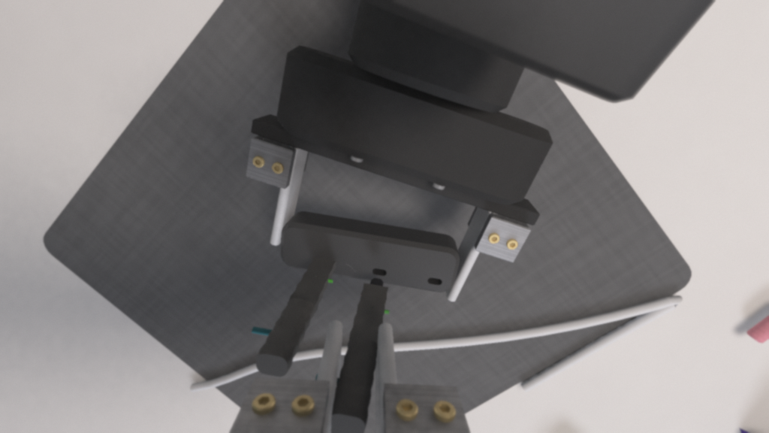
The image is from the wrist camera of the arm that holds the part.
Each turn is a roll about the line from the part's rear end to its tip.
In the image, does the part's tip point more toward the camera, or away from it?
Away
